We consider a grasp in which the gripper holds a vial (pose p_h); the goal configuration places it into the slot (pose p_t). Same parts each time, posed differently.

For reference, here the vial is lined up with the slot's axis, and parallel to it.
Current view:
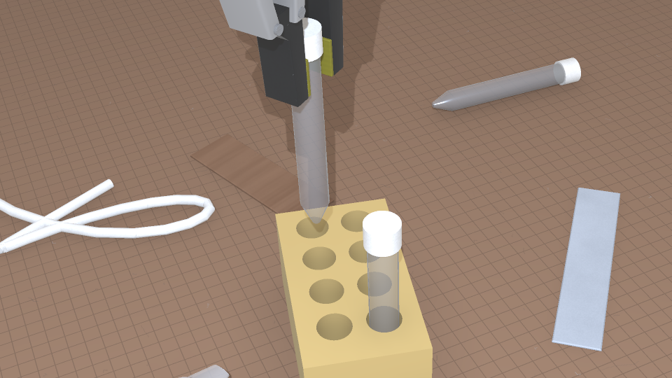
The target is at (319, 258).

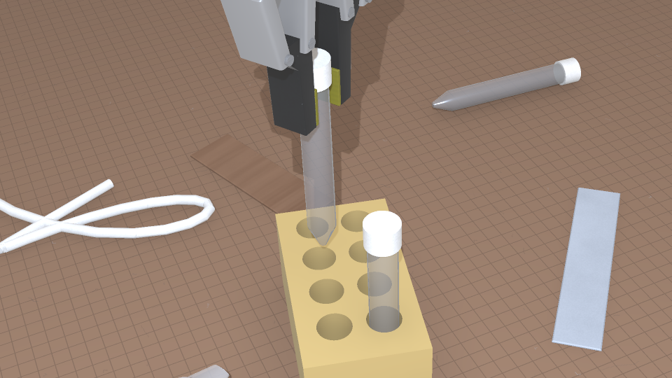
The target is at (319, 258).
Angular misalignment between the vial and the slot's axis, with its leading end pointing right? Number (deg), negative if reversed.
0
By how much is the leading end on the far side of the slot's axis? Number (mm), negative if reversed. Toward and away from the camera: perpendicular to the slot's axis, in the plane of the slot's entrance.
-2
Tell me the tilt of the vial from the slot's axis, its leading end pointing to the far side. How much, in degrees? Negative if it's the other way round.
1
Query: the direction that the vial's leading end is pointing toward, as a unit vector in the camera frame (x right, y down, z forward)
[0.04, 0.76, 0.65]
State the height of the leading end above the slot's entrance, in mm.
12

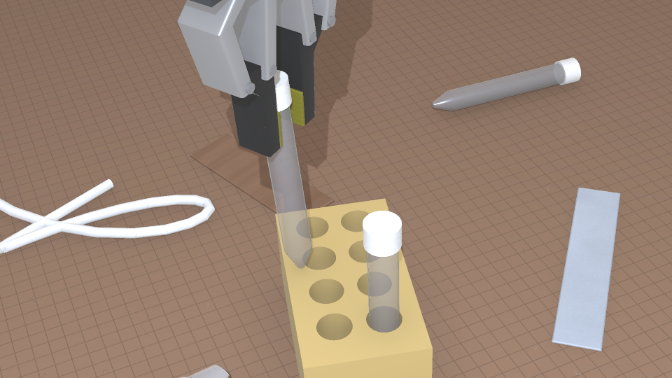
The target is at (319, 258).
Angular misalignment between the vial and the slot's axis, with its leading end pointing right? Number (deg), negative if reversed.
3
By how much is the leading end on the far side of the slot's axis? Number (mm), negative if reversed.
-5
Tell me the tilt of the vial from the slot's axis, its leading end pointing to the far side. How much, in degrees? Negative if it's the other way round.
-3
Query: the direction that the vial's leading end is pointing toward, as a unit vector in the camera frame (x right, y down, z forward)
[0.11, 0.80, 0.60]
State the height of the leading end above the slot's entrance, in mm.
0

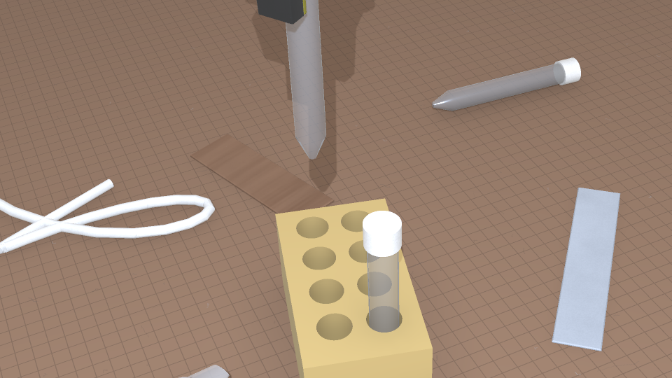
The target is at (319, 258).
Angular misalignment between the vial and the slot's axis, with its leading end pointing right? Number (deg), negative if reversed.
0
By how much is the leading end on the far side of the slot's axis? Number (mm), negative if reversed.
0
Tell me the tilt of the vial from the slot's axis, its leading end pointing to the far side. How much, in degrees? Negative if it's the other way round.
0
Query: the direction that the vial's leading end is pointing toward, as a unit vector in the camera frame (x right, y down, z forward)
[0.04, 0.77, 0.64]
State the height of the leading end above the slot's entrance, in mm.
64

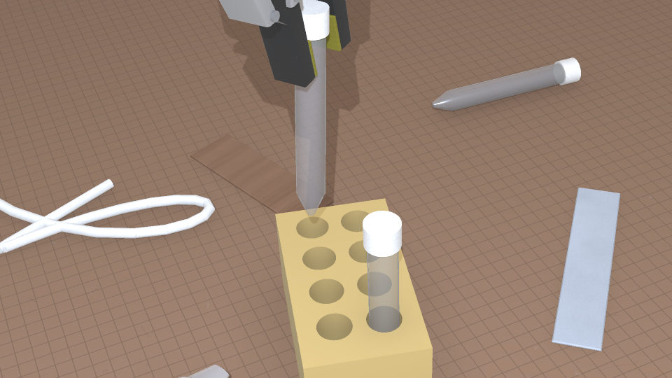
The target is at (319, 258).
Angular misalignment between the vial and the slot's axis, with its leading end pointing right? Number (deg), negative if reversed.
-3
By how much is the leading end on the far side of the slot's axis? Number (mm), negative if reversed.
4
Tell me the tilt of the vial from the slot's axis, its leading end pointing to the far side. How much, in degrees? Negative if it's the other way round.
-6
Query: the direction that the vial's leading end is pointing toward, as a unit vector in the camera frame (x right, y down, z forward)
[-0.01, 0.84, 0.55]
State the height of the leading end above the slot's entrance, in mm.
26

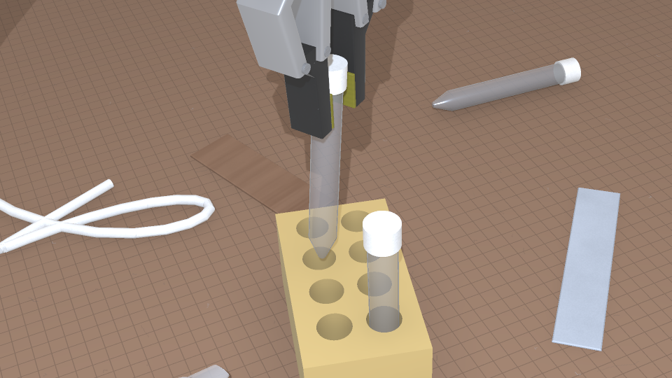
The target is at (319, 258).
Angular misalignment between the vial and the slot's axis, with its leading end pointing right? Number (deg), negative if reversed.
-5
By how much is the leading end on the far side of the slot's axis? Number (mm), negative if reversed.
-1
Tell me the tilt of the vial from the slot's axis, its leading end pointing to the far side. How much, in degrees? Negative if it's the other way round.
-5
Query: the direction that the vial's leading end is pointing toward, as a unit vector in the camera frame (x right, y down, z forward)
[-0.03, 0.83, 0.56]
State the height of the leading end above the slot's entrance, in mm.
2

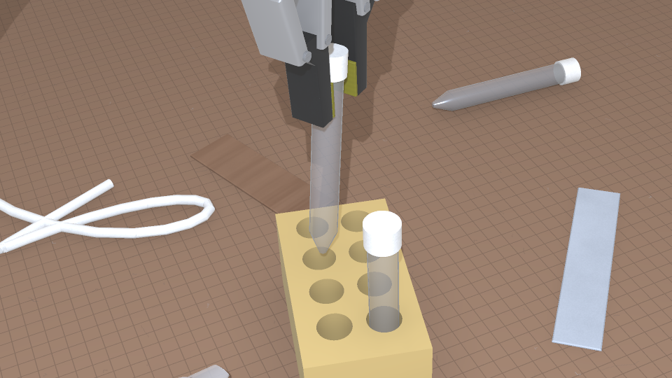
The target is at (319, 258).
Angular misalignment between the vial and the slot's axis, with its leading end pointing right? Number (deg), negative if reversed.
-5
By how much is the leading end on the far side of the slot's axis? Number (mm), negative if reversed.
-1
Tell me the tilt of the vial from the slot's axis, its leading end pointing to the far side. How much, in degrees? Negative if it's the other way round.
-9
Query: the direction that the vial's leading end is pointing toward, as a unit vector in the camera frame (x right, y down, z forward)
[-0.03, 0.86, 0.51]
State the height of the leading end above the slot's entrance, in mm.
6

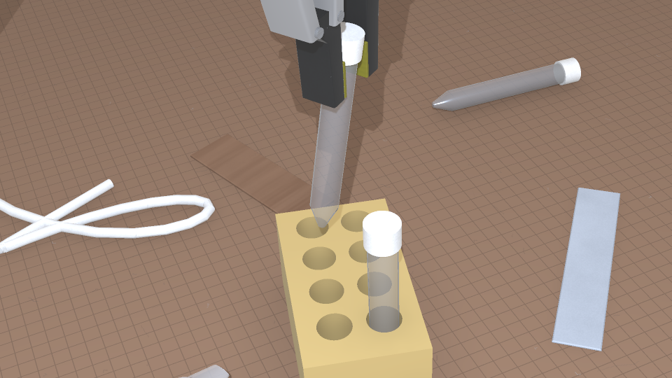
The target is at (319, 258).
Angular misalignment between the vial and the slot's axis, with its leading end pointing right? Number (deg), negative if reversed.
-9
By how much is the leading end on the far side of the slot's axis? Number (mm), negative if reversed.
3
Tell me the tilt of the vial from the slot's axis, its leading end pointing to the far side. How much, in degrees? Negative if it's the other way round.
-2
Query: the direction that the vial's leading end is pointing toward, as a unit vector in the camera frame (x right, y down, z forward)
[-0.10, 0.79, 0.60]
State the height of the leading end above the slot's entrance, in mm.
19
